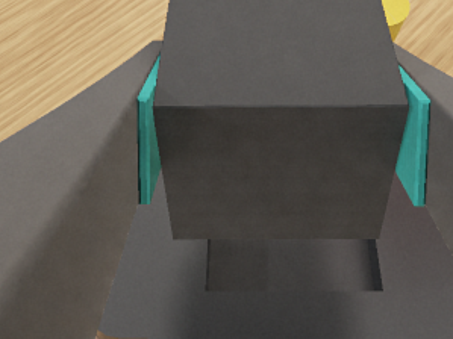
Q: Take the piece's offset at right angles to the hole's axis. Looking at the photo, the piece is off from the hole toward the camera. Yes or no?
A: Yes

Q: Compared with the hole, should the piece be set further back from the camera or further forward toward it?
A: Further back

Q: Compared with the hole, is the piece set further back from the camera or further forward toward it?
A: Further forward

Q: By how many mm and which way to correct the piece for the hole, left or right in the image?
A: 5.2 mm right

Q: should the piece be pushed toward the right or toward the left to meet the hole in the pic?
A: toward the right

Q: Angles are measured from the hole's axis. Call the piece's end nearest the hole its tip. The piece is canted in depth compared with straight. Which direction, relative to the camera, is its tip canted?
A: Toward the camera

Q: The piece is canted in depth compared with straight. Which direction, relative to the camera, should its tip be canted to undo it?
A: Away from the camera

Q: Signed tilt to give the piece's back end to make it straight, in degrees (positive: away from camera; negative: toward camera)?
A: -5.7°
